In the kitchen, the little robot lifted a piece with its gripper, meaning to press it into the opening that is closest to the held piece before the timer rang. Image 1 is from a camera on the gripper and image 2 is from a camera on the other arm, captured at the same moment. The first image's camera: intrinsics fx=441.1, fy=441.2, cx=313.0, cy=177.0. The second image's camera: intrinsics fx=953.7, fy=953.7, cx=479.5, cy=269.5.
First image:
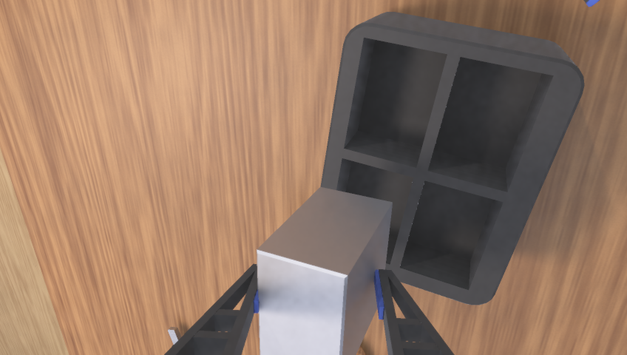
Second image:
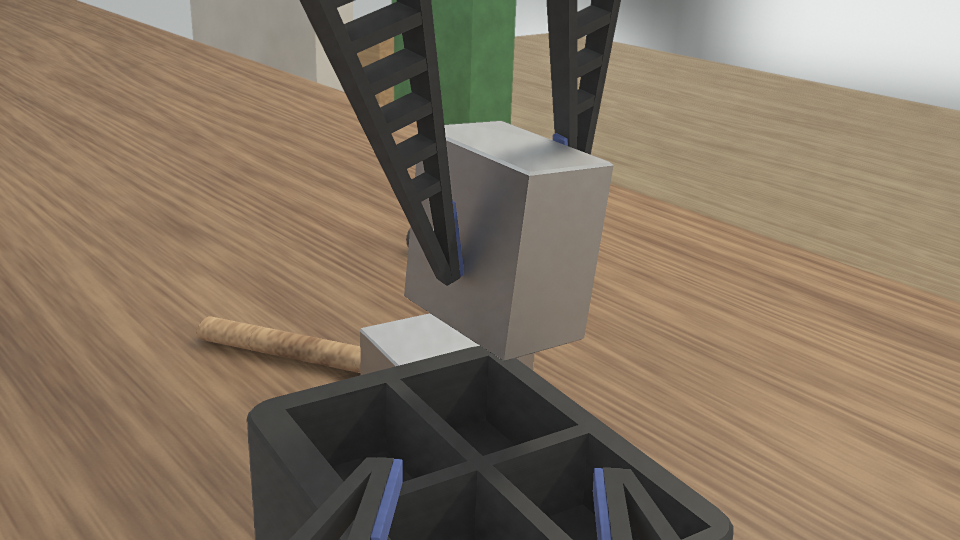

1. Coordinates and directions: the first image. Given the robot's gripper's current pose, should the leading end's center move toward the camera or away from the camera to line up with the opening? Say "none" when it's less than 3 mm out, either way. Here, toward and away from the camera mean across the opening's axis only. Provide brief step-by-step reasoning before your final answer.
The first image: leading end at (352, 243), opening at (366, 213)
The second image: leading end at (491, 318), opening at (486, 401)
Let g be the gap along the axis, d the offset away from the first image's camera, and s the offset to the right in the first image
s ≈ 0.0 mm
In the first image it looks 12.5 mm out along the axis: 0.53 g + 0.85 d = 12.5
In the second image it looks 21.4 mm out along the axis: 0.86 g + 0.47 d - 0.19 s = 21.4
Solving: g = 25.6 mm, d = -1.2 mm
=> none
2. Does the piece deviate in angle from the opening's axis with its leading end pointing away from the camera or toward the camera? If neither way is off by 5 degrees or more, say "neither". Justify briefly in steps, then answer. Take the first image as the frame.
Leading end at (352, 243)
30 mm back along its center line: (321, 288)
If it were straight, that would be at (327, 293)
The difference has a component of 0.9 px toward the camera
At about 2.32 px/mm, that's 0.9 / 2.32 = 0.4 mm
Its rear end leans asin(0.4 / 30) = 1° that way, so its leading end points away from the camera
=> neither
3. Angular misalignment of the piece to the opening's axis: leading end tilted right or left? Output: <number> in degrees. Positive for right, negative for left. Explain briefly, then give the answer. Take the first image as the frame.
Leading end at (352, 243)
30 mm back along its center line: (321, 288)
If it were straight, that would be at (327, 293)
The difference has a component of 7.6 px left
At about 3.15 px/mm, that's 7.6 / 3.15 = 2.4 mm
Its rear end leans asin(2.4 / 30) = 5° that way, so its leading end points right
=> 5
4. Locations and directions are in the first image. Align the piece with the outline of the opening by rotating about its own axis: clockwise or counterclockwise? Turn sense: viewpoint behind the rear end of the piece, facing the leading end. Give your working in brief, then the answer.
Across its leading end, its midline runs from (320, 234) to (385, 251)
Matched to the opening, that would run from (321, 231) to (385, 255)
So it's rolled about 7° counterclockwise
=> clockwise
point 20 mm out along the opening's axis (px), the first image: (354, 237)
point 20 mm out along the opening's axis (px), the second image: (488, 335)
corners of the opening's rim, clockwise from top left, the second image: (399, 379), (488, 355), (578, 424), (482, 456)
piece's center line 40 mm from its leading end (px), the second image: (510, 172)
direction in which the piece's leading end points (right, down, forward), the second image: [-0.11, 0.92, 0.37]
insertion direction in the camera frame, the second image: [-0.03, 0.92, 0.38]
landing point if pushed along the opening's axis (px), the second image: (488, 403)
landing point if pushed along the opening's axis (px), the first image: (368, 210)
